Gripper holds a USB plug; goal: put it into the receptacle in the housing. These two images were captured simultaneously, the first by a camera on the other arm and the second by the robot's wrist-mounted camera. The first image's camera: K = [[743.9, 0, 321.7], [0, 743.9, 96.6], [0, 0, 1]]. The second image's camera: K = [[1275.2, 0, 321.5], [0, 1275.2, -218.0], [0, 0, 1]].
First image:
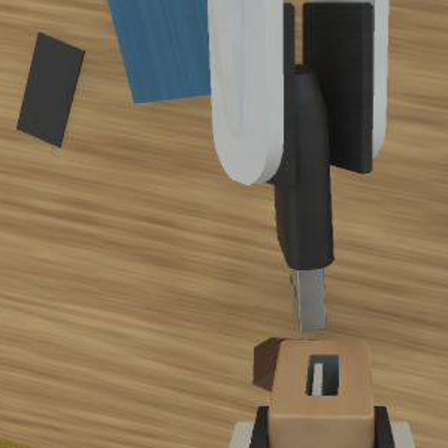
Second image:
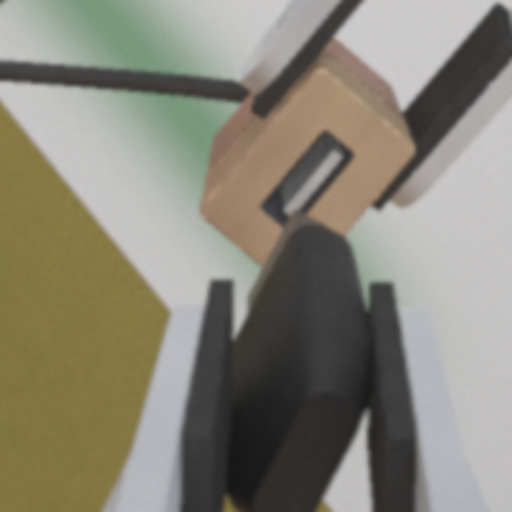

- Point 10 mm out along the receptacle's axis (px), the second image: [309, 207]
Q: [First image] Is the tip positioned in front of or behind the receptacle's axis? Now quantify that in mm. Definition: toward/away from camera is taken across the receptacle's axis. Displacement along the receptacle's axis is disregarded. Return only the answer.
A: Behind, 7 mm
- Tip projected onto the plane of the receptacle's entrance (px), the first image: [308, 351]
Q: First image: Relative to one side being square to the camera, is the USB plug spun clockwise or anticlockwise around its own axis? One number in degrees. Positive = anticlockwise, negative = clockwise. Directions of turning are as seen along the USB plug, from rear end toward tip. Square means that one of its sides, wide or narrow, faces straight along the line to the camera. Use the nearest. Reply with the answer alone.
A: 8
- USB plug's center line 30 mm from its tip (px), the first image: [298, 147]
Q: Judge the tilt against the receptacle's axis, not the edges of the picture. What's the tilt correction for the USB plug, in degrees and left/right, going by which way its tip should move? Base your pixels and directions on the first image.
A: 2° left
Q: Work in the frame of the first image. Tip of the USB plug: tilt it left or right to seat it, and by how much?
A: Left by 2°
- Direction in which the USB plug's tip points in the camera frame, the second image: [-0.07, -0.02, 1.00]
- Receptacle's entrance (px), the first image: [323, 374]
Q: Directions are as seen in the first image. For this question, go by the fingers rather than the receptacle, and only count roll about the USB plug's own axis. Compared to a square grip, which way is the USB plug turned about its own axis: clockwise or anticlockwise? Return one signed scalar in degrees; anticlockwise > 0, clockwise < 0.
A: -27
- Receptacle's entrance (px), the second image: [307, 180]
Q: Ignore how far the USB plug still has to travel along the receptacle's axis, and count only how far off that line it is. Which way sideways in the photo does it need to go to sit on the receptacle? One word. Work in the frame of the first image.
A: right
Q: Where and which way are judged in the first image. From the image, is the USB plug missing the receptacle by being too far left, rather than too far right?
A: Yes
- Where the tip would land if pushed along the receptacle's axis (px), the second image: [286, 241]
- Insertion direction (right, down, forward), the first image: [0.01, 0.99, 0.17]
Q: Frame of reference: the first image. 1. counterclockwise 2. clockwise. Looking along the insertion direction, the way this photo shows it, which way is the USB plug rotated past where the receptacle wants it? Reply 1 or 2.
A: 1
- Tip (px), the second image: [286, 261]
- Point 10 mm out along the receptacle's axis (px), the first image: [322, 317]
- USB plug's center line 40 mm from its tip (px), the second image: [305, 444]
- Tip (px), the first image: [307, 315]
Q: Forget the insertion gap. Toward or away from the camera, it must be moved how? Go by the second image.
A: Toward the camera
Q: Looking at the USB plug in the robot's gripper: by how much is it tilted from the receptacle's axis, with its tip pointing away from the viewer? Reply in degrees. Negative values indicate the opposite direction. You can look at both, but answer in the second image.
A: -1
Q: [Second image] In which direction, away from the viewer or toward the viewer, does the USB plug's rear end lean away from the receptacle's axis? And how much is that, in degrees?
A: Away, 1°
